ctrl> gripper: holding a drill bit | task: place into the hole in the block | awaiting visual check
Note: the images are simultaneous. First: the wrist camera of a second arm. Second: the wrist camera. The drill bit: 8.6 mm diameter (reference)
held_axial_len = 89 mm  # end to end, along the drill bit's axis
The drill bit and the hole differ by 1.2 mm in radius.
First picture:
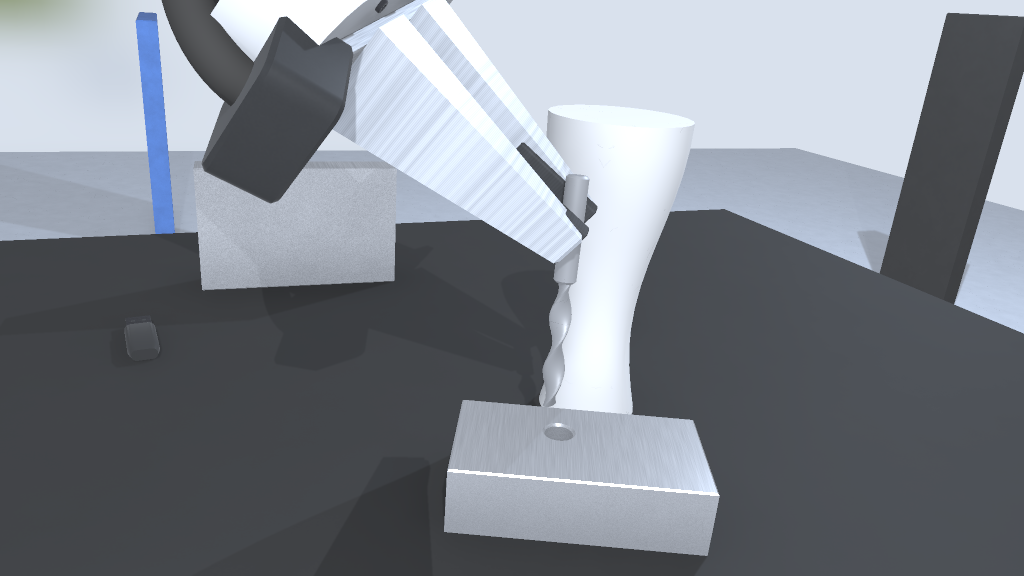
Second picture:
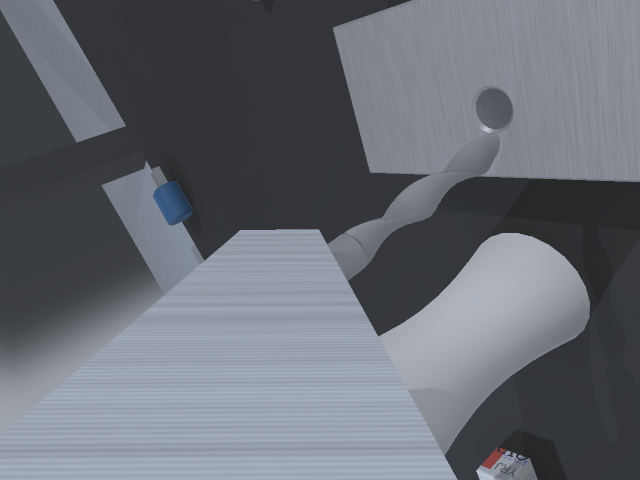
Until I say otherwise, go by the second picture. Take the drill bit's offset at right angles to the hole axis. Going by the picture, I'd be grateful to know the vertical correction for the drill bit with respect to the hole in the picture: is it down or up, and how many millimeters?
Up, 8.4 mm
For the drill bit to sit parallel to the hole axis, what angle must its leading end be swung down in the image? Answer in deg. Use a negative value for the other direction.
5.3
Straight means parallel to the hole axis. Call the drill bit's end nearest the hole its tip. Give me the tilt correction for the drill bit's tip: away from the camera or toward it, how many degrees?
Away from the camera, 3.7°
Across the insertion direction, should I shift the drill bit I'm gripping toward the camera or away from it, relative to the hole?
I should shift it away from the camera.
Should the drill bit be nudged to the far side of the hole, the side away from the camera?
Yes
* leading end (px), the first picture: (549, 403)
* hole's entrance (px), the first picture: (558, 431)
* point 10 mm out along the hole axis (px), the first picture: (561, 408)
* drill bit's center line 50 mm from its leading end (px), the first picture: (565, 279)
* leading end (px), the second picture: (492, 146)
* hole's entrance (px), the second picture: (491, 110)
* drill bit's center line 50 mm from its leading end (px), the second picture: (351, 251)
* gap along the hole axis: 0.0079 m
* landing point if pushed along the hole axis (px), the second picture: (510, 136)
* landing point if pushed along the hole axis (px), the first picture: (547, 421)
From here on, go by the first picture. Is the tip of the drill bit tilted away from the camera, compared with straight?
No
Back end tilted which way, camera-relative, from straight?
Away from the camera.
